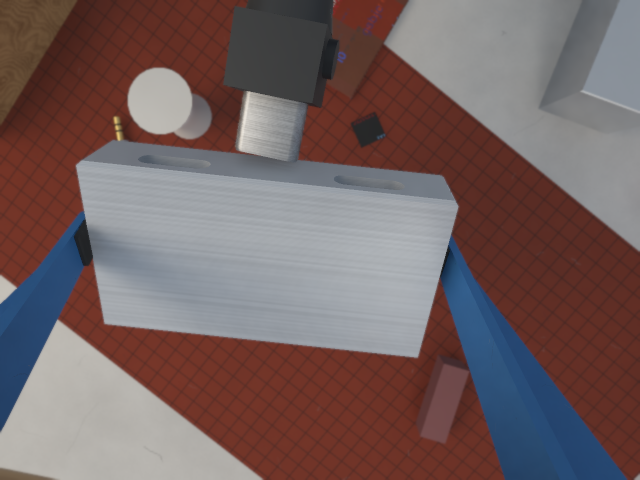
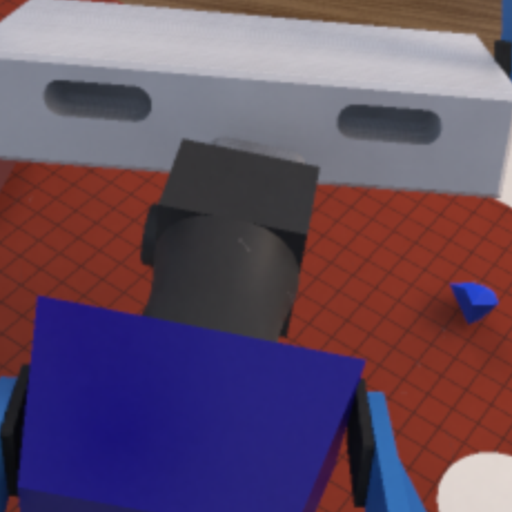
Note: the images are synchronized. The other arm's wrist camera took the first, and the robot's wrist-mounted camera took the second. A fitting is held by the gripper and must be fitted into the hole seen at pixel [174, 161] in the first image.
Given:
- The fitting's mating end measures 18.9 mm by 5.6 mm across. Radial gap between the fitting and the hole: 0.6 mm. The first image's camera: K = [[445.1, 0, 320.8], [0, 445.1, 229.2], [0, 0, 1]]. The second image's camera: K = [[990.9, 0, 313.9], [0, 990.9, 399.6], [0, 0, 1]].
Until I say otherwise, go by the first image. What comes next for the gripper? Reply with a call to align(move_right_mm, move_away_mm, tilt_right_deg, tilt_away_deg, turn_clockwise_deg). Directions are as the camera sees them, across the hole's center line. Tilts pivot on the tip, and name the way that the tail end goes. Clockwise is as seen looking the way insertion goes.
align(-25.6, -1.0, -9, -14, -5)
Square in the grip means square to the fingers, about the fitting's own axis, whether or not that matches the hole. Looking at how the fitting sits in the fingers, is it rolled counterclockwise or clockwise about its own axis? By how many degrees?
4° clockwise
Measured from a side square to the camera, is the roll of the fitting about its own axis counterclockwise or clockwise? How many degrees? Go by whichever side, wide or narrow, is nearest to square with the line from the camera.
12° clockwise
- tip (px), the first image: (266, 155)
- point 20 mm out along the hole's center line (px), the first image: (169, 88)
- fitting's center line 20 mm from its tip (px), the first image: (278, 85)
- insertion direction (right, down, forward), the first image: [-0.09, 0.87, 0.48]
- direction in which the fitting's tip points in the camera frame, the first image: [-0.20, 0.95, 0.23]
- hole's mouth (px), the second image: (389, 124)
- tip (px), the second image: (257, 155)
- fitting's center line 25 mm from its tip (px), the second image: (236, 234)
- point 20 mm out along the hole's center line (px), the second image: (398, 157)
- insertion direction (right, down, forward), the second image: [-0.01, -0.52, 0.86]
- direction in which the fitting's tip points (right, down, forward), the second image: [0.11, -0.72, 0.69]
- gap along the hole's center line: 2 mm
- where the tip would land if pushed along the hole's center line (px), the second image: (257, 152)
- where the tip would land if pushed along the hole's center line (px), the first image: (265, 161)
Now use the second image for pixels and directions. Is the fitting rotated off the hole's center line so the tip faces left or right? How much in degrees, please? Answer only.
8° right
